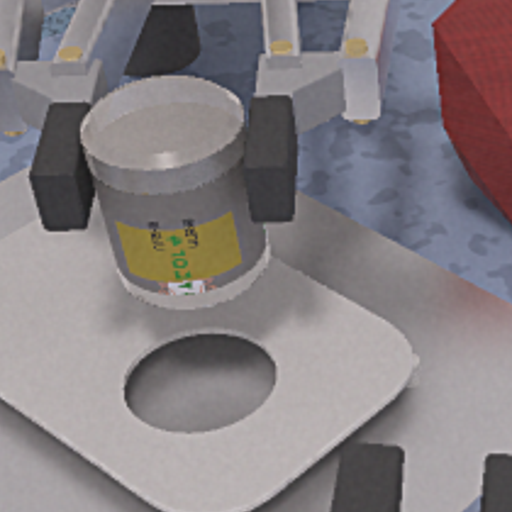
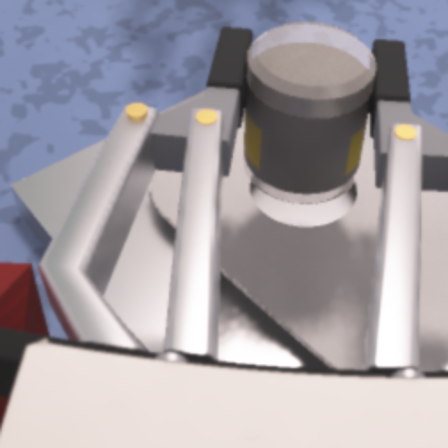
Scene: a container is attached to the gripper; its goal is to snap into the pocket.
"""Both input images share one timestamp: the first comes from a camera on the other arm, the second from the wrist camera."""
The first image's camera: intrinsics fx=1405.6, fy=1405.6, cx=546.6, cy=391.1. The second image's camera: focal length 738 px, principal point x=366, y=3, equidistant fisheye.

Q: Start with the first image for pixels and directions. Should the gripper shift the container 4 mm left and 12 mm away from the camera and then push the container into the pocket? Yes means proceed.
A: No. That move goes the wrong way. Move the container 4 mm left and 12 mm towards the camera. Then slide it straight in.
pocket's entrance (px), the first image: x=200, y=378
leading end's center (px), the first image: x=196, y=267
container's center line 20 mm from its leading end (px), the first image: x=178, y=188
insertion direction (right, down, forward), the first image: [-0.02, 0.71, 0.70]
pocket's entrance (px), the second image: x=303, y=186
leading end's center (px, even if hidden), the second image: x=300, y=168
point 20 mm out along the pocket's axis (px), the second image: x=307, y=135
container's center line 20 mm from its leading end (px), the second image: x=306, y=109
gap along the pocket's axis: 19 mm
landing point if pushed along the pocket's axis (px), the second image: x=297, y=217
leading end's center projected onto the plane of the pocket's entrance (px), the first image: x=211, y=337

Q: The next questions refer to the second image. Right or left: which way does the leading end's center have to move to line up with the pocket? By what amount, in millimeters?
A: 1 mm right
